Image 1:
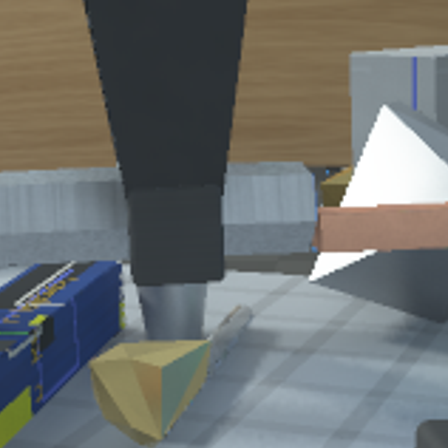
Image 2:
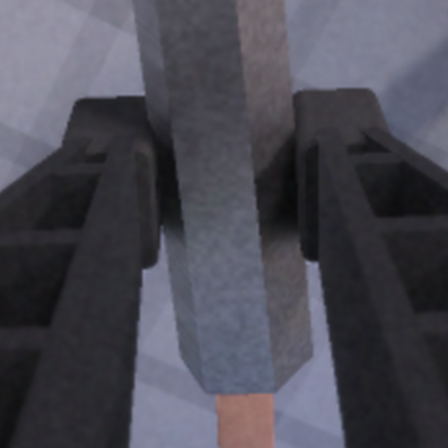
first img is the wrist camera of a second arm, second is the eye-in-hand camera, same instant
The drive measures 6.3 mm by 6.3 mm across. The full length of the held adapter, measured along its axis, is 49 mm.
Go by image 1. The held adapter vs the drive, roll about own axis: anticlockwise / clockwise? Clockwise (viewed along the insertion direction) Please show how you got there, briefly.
Across its leading end, its midline runs from (302, 164) to (310, 249)
Matched to the drive, that would run from (306, 163) to (306, 249)
So it's rolled about 22° anticlockwise
Answer: anticlockwise

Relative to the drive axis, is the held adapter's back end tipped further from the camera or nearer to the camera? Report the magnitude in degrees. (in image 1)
4° nearer

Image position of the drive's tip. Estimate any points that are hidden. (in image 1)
(317, 230)

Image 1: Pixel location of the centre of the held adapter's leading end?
(306, 206)

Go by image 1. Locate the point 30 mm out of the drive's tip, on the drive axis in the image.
(127, 242)

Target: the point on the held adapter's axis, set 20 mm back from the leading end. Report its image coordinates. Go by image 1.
(181, 210)

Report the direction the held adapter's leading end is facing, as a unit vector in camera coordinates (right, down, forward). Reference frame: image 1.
[1.00, -0.06, 0.08]

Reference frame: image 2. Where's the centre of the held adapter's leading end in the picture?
(246, 358)

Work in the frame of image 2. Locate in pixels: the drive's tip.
(242, 350)

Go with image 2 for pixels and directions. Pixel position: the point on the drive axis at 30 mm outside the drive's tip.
(235, 102)

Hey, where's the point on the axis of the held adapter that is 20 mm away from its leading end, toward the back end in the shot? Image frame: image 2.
(229, 196)

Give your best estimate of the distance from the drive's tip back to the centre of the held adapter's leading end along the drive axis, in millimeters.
1.5

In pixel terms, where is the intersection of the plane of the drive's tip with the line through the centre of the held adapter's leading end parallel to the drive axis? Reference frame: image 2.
(247, 370)

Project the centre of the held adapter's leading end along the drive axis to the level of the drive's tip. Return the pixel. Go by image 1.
(316, 206)
